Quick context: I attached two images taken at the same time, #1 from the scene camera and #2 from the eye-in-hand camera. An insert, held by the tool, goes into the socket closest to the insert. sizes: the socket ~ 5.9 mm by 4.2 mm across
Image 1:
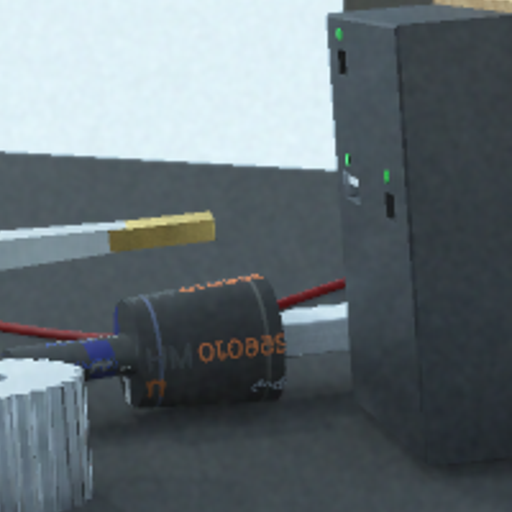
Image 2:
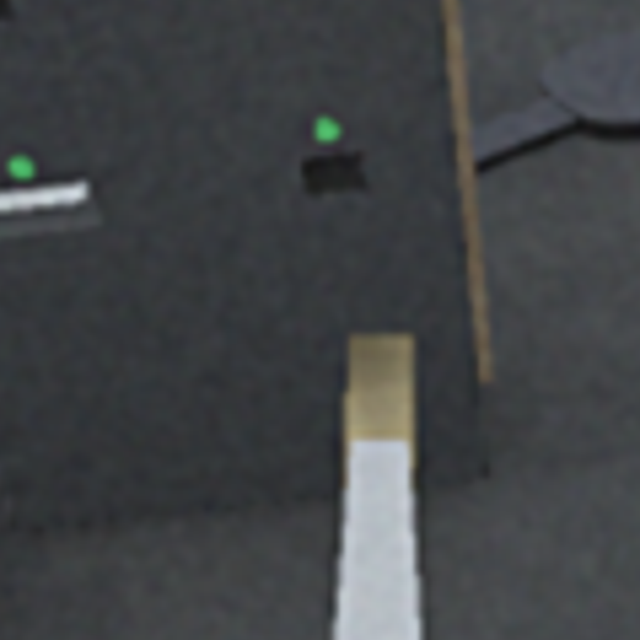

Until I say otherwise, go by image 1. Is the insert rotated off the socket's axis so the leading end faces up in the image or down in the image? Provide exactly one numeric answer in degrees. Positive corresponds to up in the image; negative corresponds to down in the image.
1

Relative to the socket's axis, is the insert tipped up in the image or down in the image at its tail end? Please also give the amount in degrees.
down, 1°

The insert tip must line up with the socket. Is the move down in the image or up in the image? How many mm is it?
up, 0.3 mm

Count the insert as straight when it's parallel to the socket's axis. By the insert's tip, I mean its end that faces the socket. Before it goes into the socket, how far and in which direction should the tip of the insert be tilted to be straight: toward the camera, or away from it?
3° away from the camera

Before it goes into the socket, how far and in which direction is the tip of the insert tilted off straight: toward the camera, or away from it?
3° toward the camera

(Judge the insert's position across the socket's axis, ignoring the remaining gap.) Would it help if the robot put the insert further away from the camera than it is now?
Yes
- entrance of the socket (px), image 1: [390, 206]
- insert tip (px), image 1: [212, 225]
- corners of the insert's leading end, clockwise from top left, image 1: [210, 211], [213, 219], [215, 240], [211, 232]
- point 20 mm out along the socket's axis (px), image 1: [269, 218]
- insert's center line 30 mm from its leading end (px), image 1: [25, 247]
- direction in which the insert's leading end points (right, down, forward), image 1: [0.99, -0.11, 0.08]
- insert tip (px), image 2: [380, 351]
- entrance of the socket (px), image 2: [333, 174]
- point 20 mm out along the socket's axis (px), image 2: [338, 292]
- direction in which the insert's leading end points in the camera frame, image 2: [0.02, -0.69, 0.72]
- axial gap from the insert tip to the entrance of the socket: 29.7 mm
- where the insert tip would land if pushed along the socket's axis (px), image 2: [368, 169]
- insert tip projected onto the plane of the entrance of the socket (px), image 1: [394, 208]
